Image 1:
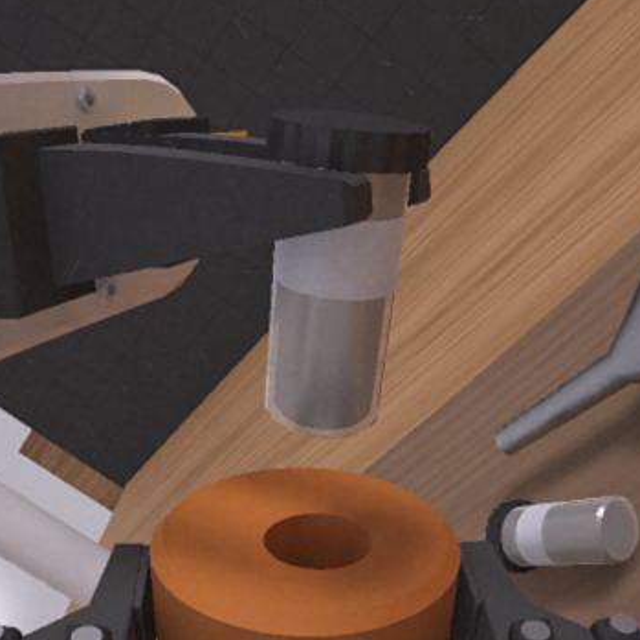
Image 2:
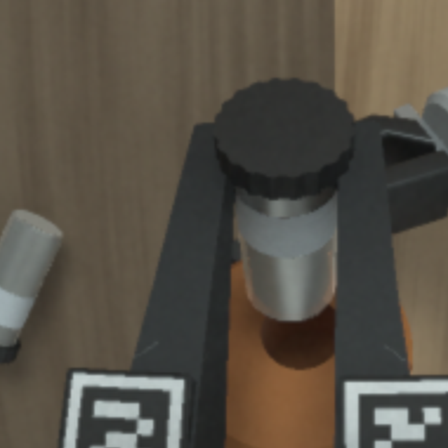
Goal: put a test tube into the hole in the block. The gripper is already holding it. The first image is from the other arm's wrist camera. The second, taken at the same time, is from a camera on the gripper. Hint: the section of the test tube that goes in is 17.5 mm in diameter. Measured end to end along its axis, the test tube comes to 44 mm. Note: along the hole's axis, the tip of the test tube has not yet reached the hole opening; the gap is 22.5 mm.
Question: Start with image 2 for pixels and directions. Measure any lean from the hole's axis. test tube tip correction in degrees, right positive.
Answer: 6

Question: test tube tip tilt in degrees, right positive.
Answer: -6

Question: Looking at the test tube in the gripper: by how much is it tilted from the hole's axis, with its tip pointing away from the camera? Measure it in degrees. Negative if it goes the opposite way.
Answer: -5

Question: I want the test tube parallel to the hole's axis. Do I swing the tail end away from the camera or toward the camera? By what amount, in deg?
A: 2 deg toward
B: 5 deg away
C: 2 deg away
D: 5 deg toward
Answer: D

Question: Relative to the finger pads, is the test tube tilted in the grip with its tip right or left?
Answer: left
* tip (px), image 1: (321,412)
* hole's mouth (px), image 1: (317,539)
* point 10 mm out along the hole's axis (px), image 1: (319,485)
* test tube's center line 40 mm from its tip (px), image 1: (347,148)
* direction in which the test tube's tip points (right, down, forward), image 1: [-0.06, 0.87, 0.48]
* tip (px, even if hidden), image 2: (290,285)
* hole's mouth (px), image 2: (301,331)
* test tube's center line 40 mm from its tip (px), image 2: (284,142)
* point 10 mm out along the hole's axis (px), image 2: (296,312)
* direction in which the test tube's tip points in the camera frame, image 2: [-0.06, 0.71, 0.70]
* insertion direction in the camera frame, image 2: [0.02, 0.62, 0.78]
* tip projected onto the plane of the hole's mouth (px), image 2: (301,332)
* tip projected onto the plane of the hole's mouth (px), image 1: (316,540)
